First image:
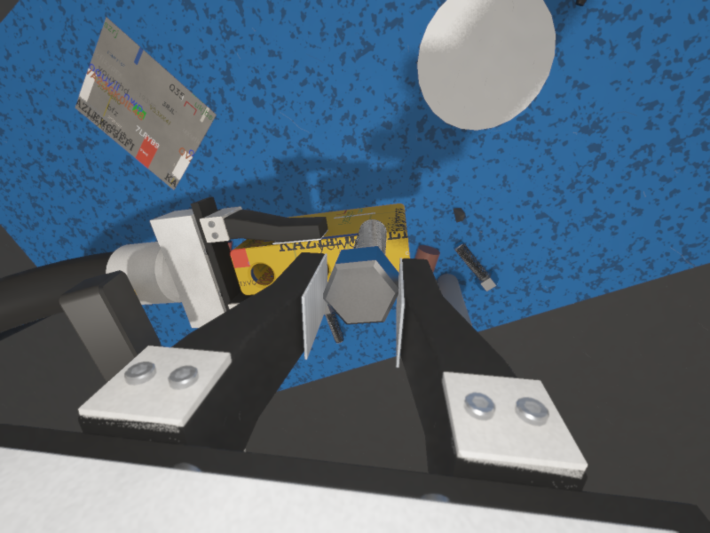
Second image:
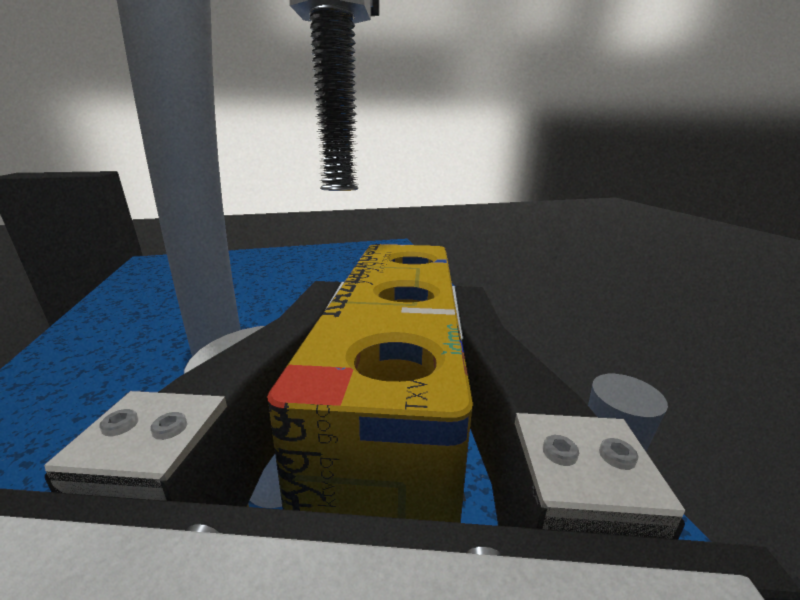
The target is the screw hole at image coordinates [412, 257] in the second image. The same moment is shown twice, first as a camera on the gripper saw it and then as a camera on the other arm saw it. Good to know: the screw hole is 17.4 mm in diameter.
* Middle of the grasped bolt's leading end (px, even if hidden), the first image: (372,232)
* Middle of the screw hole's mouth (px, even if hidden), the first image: (374,264)
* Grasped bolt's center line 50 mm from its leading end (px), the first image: (365,268)
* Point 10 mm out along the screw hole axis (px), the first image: (373,270)
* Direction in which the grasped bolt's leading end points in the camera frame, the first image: [0.11, -0.39, 0.92]
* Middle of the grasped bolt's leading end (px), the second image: (339,189)
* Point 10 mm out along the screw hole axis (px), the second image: (412,233)
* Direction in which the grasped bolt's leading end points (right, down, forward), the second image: [-0.01, 0.94, 0.35]
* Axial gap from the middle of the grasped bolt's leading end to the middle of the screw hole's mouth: 26.0 mm
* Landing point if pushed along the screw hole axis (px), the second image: (342,252)
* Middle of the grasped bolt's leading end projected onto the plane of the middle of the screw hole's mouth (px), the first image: (375,220)

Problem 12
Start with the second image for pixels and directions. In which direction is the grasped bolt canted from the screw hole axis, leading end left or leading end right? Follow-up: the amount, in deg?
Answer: 0 degrees

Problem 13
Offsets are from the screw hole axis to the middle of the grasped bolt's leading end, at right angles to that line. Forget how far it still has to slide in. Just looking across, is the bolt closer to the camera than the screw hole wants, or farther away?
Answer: farther away

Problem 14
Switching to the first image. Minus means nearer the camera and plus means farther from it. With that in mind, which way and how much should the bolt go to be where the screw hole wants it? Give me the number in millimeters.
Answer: +30.2 mm
